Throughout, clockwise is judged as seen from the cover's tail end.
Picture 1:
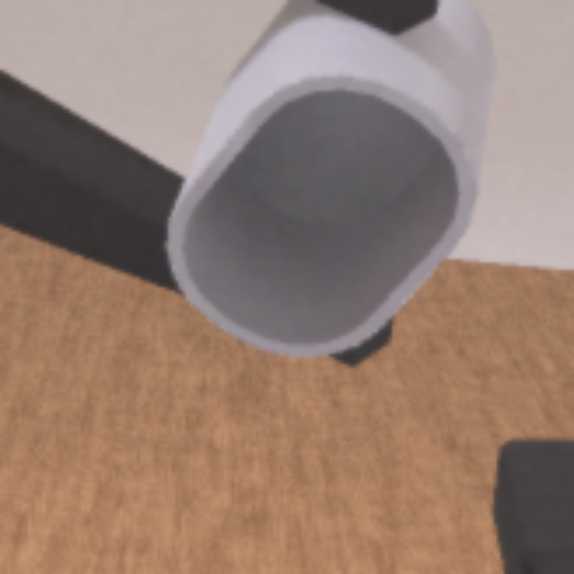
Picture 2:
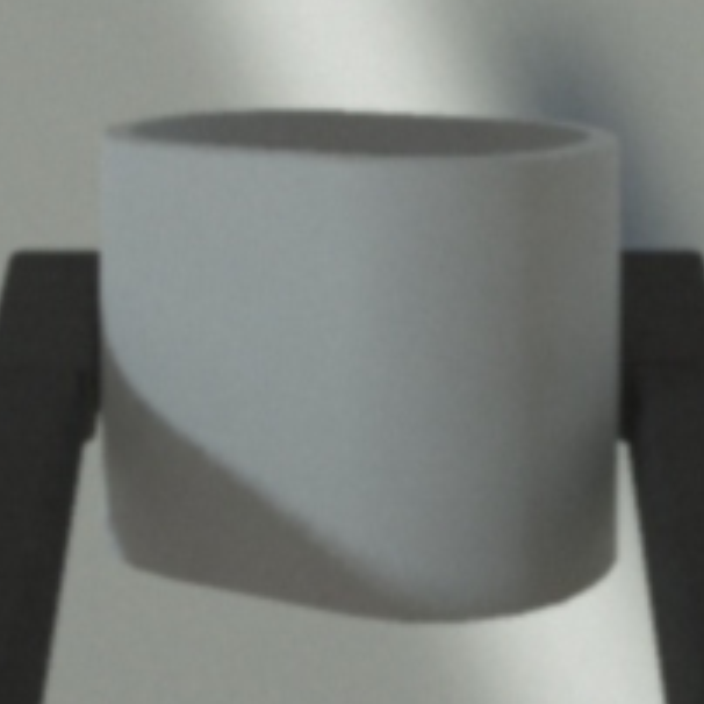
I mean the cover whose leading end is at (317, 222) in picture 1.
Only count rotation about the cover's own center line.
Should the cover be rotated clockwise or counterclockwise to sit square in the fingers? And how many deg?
Clockwise, 29°
